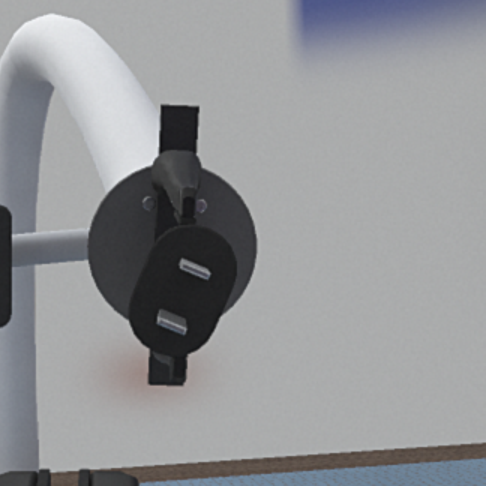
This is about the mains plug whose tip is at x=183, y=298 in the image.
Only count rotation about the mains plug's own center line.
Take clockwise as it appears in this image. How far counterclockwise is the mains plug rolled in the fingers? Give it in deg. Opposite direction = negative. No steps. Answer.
-19.9
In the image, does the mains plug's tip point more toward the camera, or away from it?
Toward
